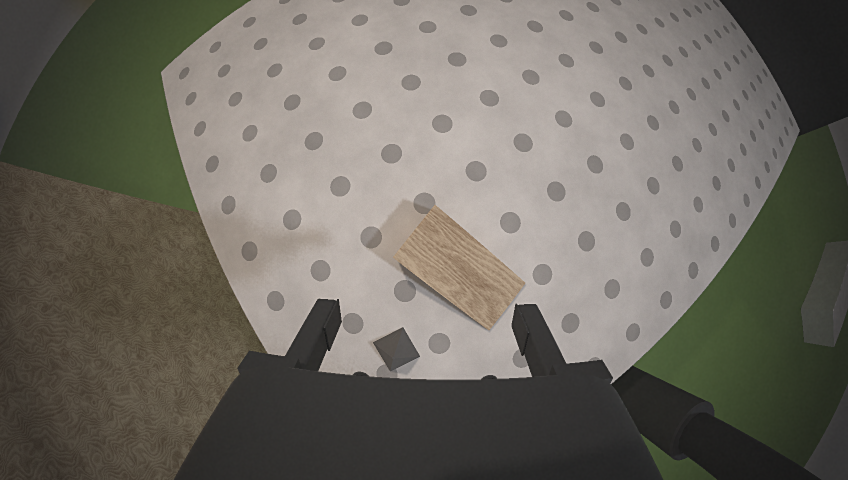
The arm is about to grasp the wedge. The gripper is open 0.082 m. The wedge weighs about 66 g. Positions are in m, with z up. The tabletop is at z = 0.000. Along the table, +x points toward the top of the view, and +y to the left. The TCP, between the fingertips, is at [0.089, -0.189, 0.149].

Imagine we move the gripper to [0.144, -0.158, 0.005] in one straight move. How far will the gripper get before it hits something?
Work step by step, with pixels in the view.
Path of the gripper's tip: [426, 314] to [393, 229]
Height above the table: 0.149 m to 0.005 m
After 0.133 m, a finger hits the wedge at [444, 244].
Answer: About 0.133 m
